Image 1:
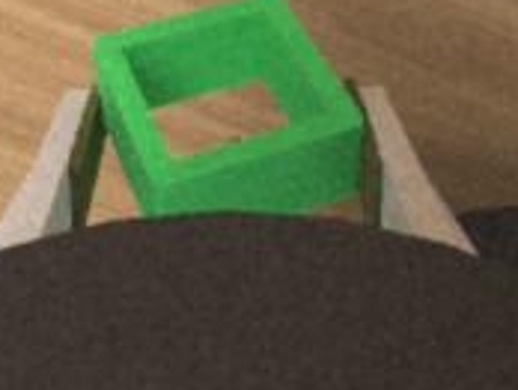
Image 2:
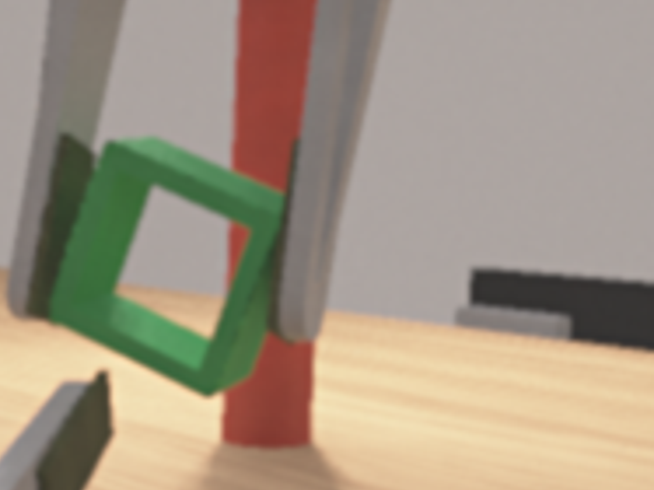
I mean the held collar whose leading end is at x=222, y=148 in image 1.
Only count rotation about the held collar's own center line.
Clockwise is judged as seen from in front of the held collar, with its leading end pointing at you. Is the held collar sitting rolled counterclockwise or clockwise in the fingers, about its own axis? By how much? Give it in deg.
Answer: 21° clockwise
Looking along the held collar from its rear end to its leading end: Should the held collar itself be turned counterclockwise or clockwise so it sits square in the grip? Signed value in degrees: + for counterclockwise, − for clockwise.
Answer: -21
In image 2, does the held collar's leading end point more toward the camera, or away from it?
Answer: toward
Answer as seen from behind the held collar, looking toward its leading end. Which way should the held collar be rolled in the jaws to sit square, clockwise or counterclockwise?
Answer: clockwise
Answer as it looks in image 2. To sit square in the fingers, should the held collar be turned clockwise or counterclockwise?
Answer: counterclockwise
